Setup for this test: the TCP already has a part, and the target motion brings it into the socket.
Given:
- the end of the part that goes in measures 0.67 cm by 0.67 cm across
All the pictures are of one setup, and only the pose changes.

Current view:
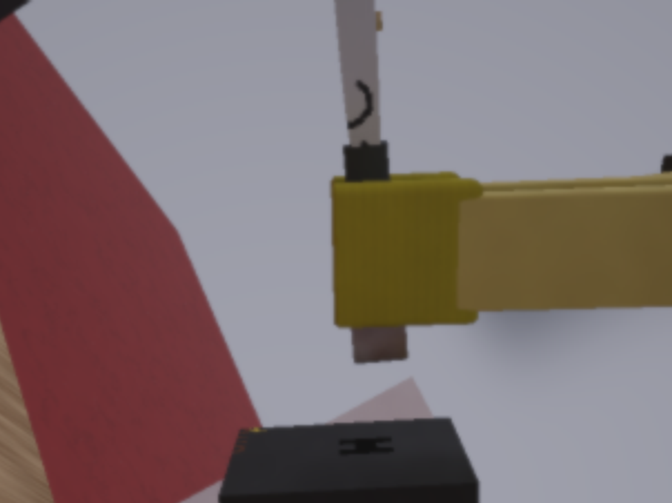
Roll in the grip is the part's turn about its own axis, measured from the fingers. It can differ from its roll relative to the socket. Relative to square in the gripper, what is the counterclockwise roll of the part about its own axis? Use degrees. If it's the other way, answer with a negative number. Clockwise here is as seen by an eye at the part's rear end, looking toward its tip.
-2
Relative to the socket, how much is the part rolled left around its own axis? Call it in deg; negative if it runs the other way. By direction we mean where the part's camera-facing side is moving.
2
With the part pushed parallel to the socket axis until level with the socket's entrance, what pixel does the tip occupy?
(383, 444)

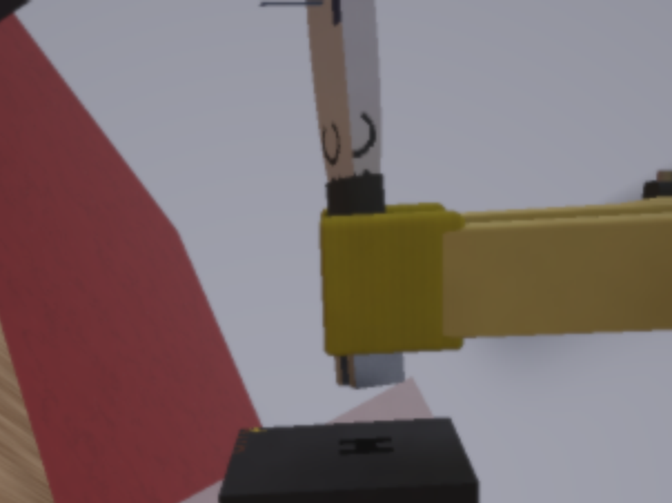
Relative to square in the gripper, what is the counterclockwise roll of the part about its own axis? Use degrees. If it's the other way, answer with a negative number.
22
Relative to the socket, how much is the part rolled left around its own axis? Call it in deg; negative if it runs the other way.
-22
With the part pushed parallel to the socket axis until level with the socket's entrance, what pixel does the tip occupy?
(372, 443)
